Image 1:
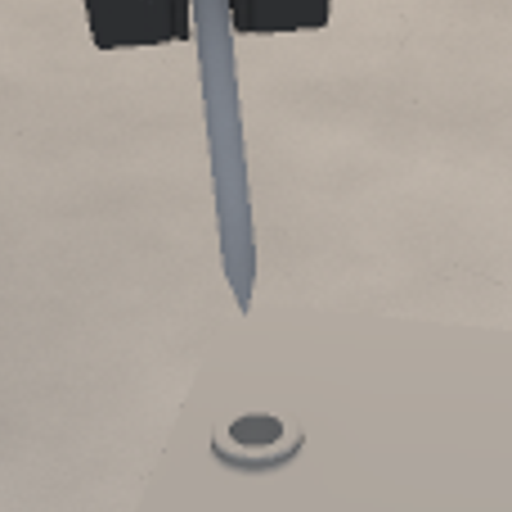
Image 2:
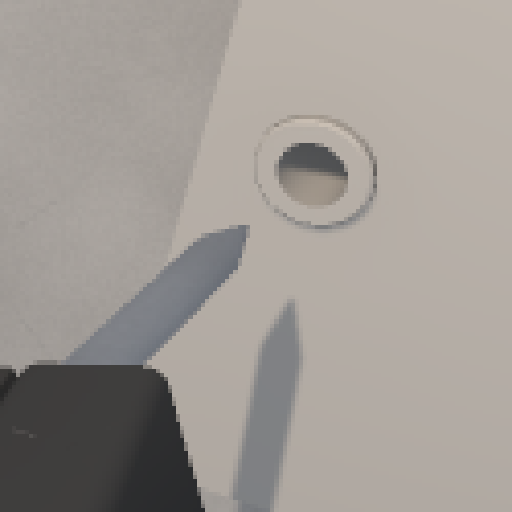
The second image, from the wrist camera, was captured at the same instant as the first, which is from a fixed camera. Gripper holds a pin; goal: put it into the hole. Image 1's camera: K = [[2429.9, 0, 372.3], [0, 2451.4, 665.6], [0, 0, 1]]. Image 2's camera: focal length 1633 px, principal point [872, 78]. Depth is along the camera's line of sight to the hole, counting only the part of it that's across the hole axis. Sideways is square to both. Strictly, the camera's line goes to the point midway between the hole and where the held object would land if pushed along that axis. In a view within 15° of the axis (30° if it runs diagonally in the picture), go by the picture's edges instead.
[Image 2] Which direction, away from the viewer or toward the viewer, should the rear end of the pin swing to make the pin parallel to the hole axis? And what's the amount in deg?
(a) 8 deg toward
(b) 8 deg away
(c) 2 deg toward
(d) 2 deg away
d
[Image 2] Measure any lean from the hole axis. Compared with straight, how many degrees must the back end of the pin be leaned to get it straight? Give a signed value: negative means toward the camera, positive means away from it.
+2°
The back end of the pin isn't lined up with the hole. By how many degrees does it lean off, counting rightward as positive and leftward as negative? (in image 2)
-5°
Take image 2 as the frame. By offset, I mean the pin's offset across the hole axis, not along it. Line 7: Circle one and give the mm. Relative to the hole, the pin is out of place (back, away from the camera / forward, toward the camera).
Forward, toward the camera, 2.1 mm
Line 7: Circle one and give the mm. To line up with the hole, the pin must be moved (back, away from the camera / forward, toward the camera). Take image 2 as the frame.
Back, away from the camera, 2.1 mm
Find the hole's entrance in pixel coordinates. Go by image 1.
[256, 430]
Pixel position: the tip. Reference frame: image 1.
[245, 312]
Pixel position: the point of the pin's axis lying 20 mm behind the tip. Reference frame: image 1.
[228, 168]
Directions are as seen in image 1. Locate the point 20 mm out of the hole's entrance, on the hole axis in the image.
[248, 301]
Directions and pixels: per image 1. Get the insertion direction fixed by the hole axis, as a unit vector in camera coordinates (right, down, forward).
[0.01, 0.74, 0.68]
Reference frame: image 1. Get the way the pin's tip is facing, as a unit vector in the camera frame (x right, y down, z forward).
[0.07, 0.79, 0.61]
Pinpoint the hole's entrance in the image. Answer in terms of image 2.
[312, 175]
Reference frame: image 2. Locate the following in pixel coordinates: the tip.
[245, 227]
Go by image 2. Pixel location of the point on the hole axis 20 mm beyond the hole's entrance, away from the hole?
[237, 276]
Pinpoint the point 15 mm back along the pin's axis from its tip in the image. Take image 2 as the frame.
[168, 301]
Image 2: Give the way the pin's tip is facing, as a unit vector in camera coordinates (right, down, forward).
[0.05, -0.31, 0.95]
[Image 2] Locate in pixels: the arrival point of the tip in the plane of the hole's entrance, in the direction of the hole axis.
[306, 148]
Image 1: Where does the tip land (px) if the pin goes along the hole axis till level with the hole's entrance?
[251, 417]
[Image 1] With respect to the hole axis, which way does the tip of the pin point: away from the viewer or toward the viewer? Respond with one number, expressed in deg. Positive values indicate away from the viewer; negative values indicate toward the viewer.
-5
